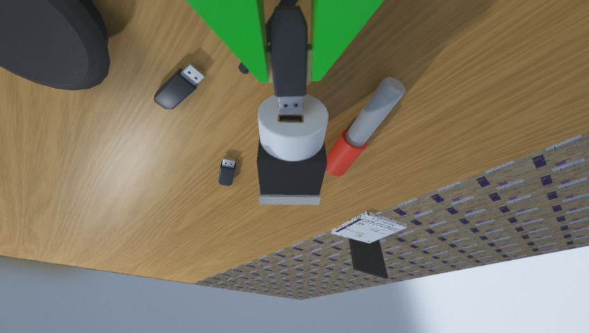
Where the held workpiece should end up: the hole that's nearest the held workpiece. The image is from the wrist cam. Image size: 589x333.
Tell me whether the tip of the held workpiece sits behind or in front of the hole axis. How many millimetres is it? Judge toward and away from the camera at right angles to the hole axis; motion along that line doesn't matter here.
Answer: 0.0 mm
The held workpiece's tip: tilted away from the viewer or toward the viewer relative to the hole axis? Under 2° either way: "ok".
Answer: toward
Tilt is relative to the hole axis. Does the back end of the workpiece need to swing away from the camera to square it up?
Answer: No
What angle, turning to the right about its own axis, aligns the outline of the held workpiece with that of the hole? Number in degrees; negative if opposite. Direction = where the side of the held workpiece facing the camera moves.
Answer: -1
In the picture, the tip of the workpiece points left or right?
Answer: right
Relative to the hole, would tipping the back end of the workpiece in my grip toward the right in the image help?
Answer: Yes
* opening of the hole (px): (290, 118)
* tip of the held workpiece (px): (291, 112)
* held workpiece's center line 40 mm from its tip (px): (288, 30)
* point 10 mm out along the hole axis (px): (291, 103)
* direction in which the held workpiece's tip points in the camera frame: [0.02, 0.67, 0.74]
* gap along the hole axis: 4.4 mm
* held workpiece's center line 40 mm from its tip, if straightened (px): (294, 33)
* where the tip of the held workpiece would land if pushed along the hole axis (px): (290, 118)
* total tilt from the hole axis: 6°
